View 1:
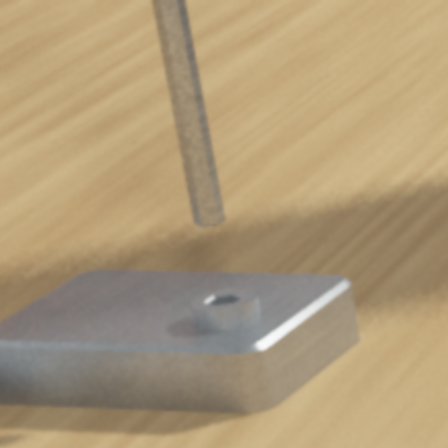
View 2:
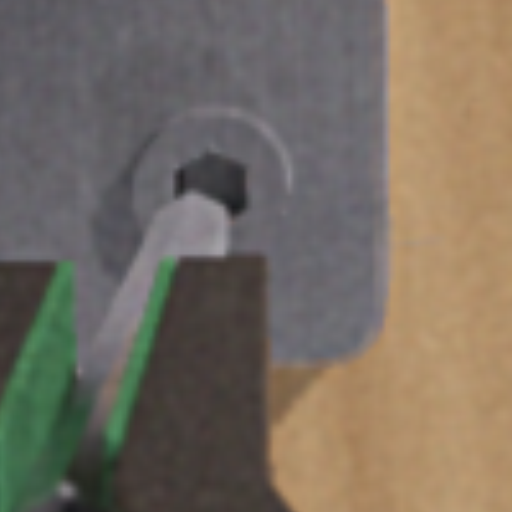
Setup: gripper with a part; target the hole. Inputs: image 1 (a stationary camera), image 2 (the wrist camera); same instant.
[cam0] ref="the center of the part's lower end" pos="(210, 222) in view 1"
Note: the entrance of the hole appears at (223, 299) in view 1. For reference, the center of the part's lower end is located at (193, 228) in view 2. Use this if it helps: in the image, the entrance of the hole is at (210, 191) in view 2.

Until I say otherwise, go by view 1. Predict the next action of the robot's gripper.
It's lined up and straight, so slide it straight in.
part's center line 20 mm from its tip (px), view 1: (184, 86)
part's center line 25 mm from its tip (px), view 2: (148, 334)
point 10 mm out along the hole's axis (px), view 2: (195, 225)
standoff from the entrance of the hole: 11.6 mm
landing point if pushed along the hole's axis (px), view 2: (210, 187)
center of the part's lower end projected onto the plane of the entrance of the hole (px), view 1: (224, 298)
